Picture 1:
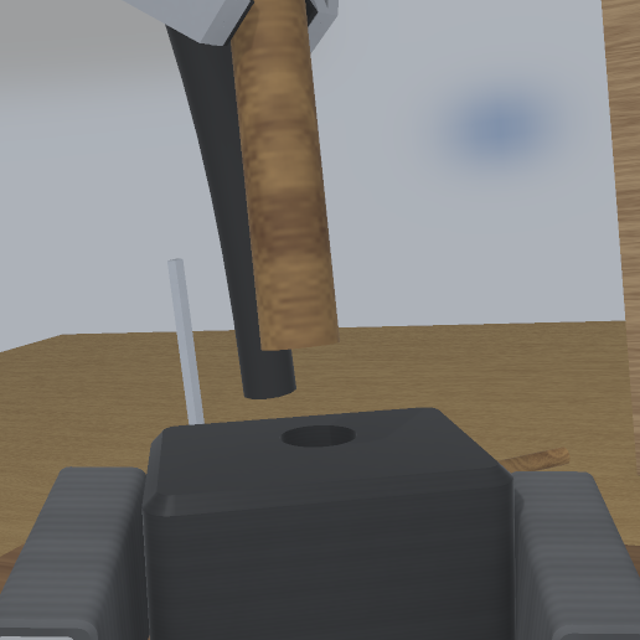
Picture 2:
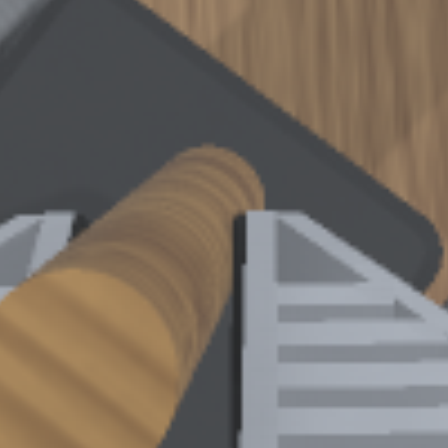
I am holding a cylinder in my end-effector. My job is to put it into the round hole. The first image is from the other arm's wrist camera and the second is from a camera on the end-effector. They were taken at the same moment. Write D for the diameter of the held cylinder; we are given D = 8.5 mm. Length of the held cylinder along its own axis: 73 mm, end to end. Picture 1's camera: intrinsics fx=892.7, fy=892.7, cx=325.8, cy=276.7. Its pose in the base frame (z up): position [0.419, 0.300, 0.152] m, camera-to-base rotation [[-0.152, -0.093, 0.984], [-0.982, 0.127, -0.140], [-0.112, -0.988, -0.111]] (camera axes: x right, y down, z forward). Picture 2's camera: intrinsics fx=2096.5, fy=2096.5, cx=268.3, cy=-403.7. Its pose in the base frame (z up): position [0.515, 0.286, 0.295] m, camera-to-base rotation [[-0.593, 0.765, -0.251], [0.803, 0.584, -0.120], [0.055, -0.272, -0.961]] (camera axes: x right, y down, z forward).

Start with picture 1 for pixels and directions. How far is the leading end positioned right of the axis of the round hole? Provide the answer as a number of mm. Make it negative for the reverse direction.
-1.6

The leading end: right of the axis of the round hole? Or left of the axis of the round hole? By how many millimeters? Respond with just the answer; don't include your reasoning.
left, 1.6 mm

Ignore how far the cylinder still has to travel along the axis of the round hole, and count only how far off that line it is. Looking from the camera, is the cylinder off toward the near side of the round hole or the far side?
Near side

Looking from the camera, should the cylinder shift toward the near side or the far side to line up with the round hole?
Far side

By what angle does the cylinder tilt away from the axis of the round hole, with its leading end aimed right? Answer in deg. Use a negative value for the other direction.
+4

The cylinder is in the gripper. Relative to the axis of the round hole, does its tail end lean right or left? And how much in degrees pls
left, 4°

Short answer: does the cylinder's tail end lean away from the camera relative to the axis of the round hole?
yes

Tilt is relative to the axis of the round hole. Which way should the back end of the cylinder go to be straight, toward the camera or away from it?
Toward the camera, by 7°.
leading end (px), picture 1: [300, 346]
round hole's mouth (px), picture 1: [318, 435]
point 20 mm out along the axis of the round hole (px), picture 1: [312, 267]
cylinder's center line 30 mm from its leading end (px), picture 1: [272, 69]
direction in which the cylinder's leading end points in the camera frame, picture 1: [0.10, 0.99, -0.02]
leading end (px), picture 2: [207, 205]
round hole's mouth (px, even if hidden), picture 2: [123, 278]
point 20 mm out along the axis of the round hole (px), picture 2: [103, 275]
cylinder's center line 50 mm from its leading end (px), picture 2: [134, 299]
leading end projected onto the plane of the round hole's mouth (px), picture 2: [212, 212]
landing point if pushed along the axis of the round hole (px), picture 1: [305, 458]
